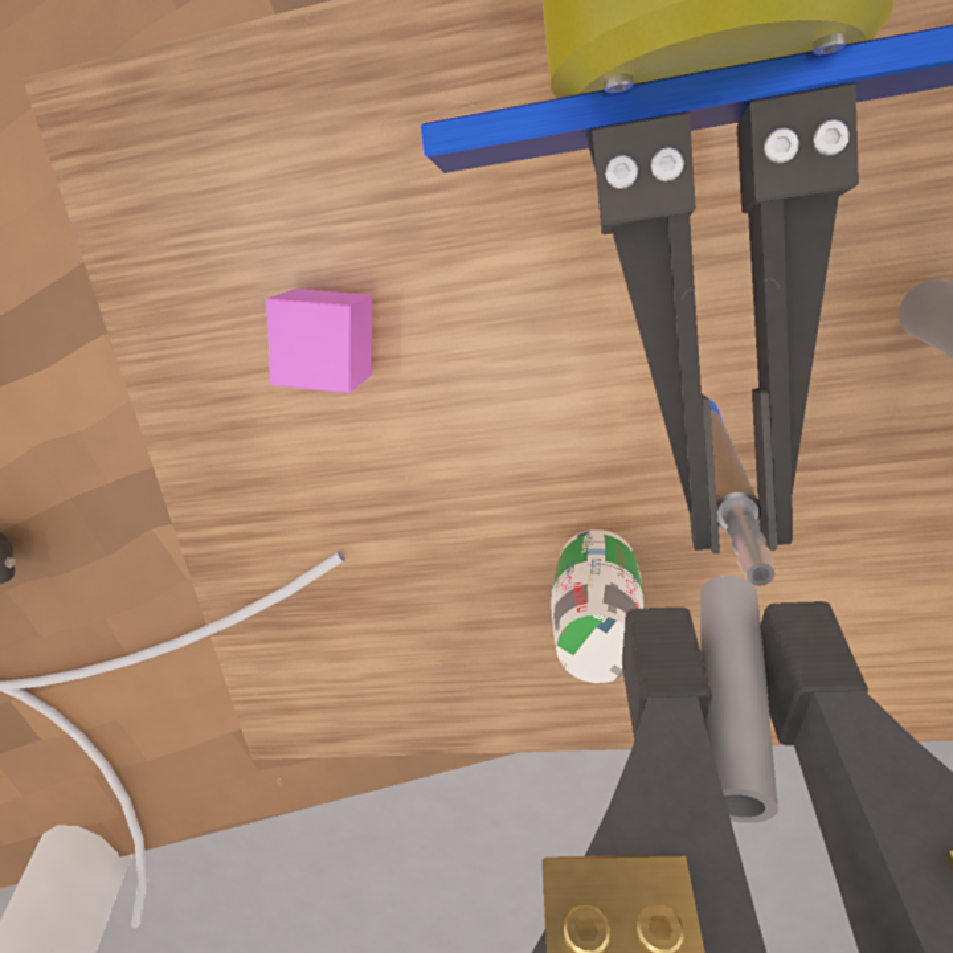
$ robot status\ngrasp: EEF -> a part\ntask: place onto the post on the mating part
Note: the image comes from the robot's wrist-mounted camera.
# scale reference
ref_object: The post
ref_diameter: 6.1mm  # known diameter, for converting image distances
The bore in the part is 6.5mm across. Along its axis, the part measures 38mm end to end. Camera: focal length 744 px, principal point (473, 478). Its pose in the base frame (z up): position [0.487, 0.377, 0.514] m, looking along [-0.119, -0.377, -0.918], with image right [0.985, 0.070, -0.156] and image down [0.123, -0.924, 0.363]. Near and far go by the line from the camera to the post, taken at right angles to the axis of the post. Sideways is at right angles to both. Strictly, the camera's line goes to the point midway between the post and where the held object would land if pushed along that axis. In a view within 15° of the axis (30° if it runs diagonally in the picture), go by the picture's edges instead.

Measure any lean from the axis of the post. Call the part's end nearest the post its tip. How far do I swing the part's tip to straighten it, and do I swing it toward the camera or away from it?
14°, away from the camera
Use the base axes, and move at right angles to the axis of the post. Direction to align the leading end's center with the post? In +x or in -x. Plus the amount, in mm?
+x, 5.2 mm
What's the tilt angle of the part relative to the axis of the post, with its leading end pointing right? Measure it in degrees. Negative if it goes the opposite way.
10
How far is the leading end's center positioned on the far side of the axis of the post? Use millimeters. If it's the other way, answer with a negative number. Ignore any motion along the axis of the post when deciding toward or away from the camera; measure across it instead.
0.6
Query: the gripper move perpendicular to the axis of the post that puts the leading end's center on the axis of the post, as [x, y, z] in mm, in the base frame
[5.2, 3.3, 0.1]
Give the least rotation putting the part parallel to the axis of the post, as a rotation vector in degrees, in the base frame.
[-17, 3, 1]
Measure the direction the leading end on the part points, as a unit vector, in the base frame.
[0.03, 0.35, -0.94]
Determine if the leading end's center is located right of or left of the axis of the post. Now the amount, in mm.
left, 6.1 mm
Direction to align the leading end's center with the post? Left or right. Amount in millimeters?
right, 6.1 mm
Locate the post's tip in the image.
(760, 574)
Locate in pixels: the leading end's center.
(728, 592)
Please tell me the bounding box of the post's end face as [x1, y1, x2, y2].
[746, 563, 774, 586]
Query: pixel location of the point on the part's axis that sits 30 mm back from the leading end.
(737, 750)
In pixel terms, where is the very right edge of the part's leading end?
(757, 589)
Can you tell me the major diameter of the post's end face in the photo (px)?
29 px
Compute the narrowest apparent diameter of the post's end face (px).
23 px
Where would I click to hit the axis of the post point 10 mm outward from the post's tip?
(773, 607)
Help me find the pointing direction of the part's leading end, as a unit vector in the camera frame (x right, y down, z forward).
[0.20, -0.66, 0.72]
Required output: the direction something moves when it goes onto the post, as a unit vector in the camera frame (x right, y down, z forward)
[0.14, -0.43, 0.89]
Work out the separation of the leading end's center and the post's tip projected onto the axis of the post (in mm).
2.1 mm
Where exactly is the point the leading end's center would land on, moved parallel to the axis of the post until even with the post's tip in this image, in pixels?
(726, 586)
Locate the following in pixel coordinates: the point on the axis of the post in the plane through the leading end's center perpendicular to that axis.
(763, 581)
